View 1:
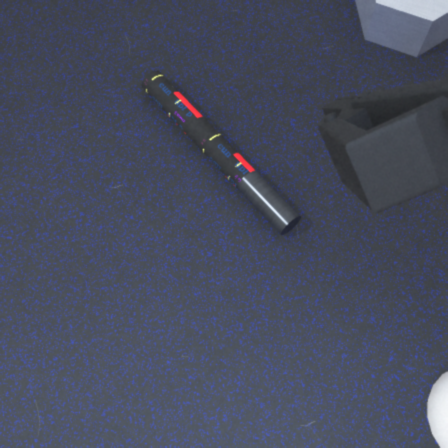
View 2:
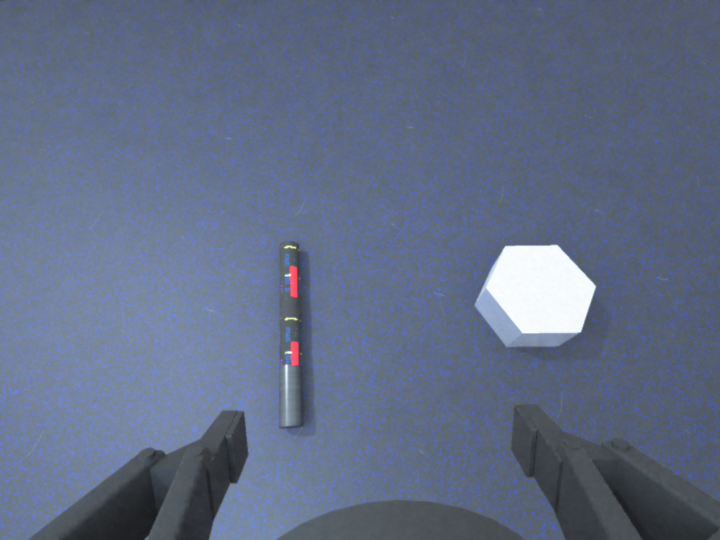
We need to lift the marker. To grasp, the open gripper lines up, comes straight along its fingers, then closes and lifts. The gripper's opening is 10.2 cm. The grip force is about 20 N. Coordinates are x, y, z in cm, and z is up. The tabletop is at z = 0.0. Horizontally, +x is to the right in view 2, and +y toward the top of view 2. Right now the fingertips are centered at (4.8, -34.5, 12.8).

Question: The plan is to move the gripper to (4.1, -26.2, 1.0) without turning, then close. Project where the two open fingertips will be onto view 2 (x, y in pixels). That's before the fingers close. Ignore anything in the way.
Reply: (294, 324) and (431, 321)

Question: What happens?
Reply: A finger hits the marker on the way in.

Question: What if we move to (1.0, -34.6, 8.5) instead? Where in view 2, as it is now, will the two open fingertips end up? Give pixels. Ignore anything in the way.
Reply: (191, 442) and (404, 437)

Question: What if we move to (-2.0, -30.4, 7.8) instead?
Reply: (156, 359) and (344, 356)

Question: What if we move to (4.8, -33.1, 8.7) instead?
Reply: (272, 409) and (480, 404)

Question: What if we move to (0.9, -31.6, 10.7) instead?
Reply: (183, 369) and (402, 365)

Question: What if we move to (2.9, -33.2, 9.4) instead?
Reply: (230, 410) and (445, 406)

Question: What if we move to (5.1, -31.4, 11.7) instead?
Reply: (268, 359) and (499, 354)

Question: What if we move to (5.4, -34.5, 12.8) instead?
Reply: (263, 434) and (529, 429)
